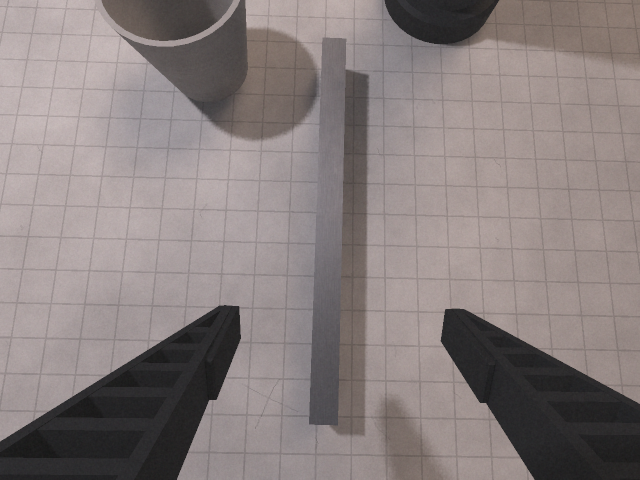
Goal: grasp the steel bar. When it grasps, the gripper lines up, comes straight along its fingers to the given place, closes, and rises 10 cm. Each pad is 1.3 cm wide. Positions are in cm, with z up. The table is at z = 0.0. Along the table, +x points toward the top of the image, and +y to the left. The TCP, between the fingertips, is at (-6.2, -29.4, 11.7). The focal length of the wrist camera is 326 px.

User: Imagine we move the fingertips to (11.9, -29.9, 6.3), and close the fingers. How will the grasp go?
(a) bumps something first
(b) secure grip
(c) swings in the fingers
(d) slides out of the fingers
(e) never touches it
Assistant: e

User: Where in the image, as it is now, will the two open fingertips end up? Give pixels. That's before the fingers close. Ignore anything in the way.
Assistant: (281, 1) and (398, 5)

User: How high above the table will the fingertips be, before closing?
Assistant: 6.3 cm

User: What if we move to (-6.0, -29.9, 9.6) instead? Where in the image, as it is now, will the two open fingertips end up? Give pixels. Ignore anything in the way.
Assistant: (262, 311) and (432, 313)

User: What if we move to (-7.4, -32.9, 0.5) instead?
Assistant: (328, 324) and (430, 325)
